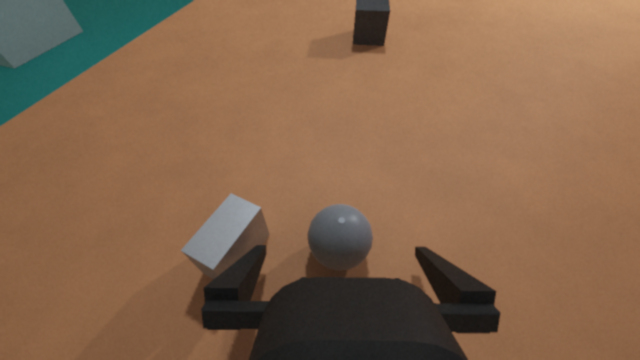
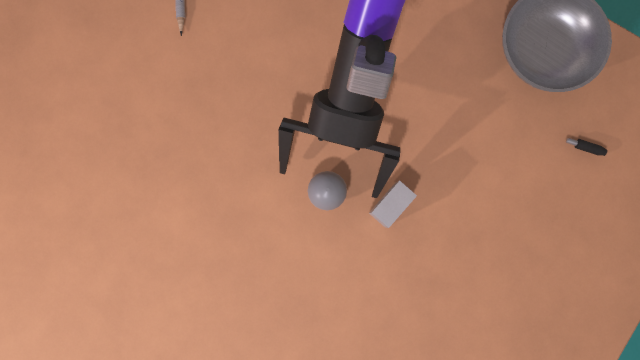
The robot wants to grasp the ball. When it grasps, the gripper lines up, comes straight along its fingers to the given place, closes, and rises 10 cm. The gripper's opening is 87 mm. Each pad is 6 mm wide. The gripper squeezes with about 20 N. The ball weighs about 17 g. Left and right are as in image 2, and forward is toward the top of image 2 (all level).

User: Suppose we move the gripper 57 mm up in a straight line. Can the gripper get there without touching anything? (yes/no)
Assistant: yes
